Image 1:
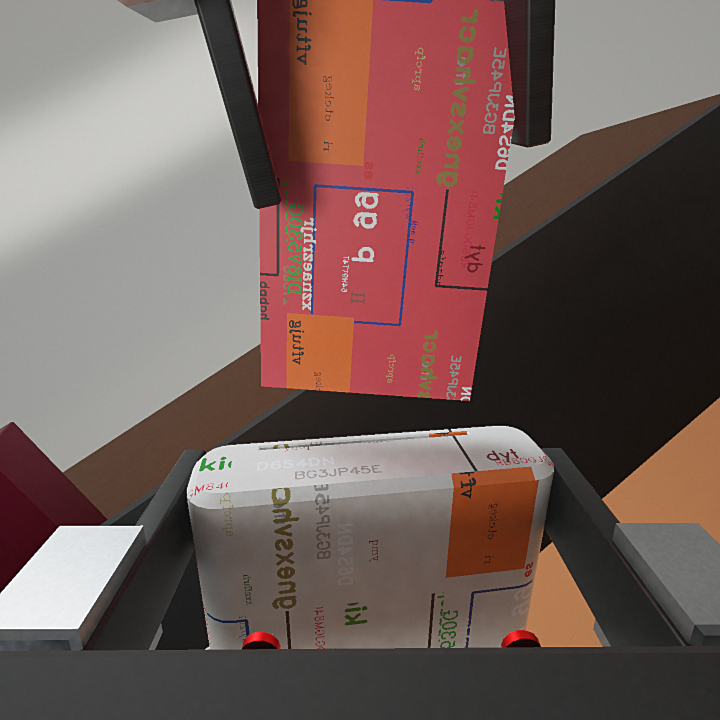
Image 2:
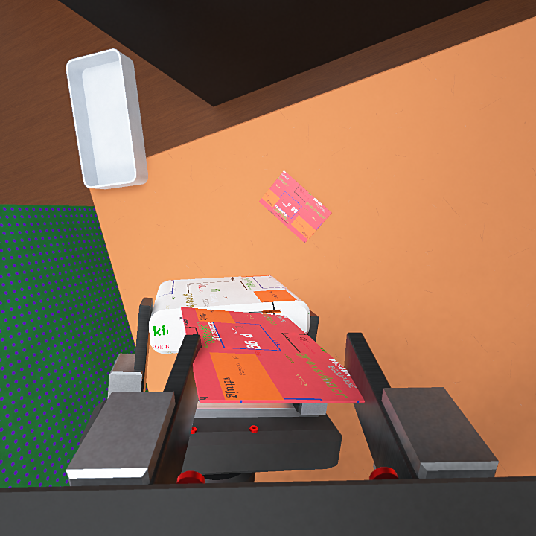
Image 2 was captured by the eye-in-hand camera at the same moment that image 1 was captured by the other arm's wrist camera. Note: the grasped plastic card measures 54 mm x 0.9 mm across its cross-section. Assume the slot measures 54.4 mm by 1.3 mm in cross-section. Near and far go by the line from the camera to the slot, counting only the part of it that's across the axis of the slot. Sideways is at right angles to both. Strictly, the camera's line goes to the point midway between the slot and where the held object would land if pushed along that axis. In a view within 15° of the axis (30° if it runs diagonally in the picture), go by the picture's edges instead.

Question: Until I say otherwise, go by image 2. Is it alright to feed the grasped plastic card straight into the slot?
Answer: No. Tilt the grasped plastic card's tail end 3° left, pivoting on its leading end. Turn it 10° counterclockwise, as seen from its tail end. Move the grasped plastic card 2.0 mm left and 4.3 mm away from the camera. Then slide it straight in.
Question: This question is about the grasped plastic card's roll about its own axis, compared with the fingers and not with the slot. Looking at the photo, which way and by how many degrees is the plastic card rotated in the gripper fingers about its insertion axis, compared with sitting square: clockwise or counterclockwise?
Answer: clockwise, 10°
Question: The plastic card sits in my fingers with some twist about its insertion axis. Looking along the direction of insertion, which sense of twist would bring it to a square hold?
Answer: Counterclockwise
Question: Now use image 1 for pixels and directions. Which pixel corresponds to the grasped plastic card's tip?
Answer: (365, 393)
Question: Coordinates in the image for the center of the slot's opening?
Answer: (367, 440)
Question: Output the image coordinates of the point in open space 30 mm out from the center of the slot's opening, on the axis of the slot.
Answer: (368, 329)
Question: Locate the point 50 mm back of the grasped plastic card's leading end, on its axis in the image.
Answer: (380, 188)
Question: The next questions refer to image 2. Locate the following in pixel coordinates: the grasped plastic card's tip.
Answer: (235, 312)
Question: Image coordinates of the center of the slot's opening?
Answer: (232, 314)
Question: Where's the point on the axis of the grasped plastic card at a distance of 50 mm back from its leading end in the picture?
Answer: (262, 351)
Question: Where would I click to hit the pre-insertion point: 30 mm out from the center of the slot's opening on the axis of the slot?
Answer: (241, 334)
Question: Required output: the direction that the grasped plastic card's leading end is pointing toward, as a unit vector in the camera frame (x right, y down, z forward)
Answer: [-0.29, -0.17, 0.94]
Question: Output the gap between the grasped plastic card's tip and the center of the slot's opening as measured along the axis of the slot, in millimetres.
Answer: 11.1 mm
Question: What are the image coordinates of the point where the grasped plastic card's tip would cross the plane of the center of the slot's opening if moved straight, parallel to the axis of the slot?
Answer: (232, 306)
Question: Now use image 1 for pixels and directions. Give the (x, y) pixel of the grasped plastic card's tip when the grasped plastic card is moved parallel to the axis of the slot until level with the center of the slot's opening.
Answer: (365, 431)
